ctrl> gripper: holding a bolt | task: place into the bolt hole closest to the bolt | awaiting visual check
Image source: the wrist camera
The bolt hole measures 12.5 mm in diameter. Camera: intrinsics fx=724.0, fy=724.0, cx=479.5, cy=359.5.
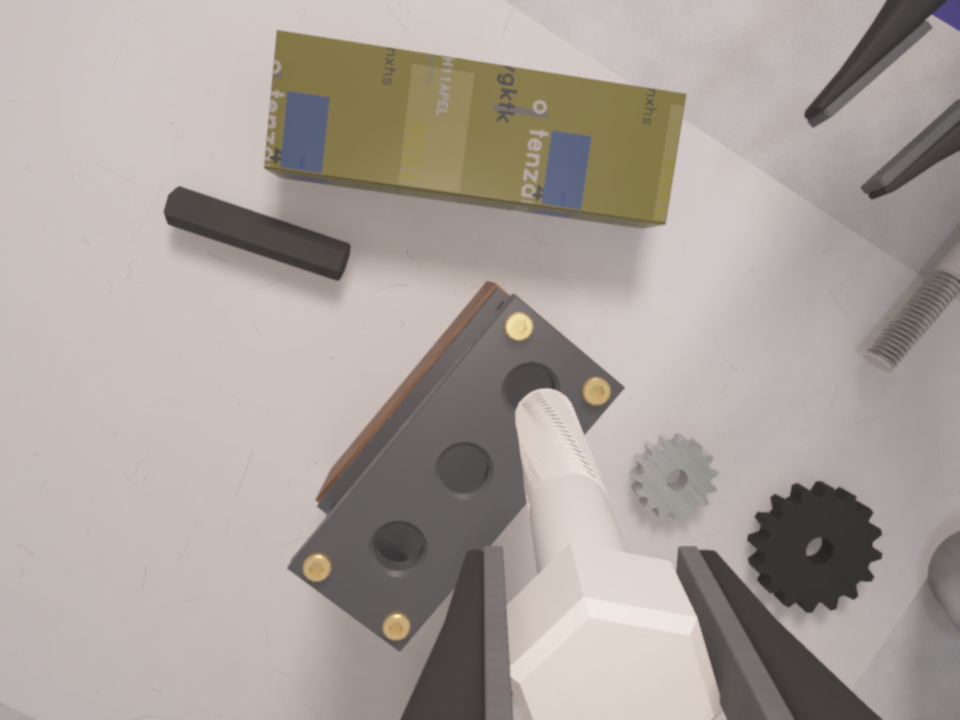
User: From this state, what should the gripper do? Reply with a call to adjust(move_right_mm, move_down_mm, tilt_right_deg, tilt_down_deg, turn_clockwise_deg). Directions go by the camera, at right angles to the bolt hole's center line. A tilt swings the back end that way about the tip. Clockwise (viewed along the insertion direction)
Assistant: adjust(2.0, 1.1, 4, -8, 0)
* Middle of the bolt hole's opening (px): (531, 391)
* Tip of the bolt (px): (544, 415)
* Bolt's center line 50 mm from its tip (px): (577, 543)
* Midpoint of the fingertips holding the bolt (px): (588, 571)
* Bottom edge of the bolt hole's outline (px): (530, 416)
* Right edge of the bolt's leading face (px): (573, 416)
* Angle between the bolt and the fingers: 0°
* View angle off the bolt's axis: 20°
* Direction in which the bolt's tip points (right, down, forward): [0.00, -0.26, 0.96]
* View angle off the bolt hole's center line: 13°
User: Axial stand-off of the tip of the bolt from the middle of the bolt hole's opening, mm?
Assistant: Can't tell exactly when looking along the axis: probably 27 to 46 mm. A look from the side would help.
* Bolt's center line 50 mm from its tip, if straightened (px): (604, 493)
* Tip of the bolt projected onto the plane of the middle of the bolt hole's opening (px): (523, 387)
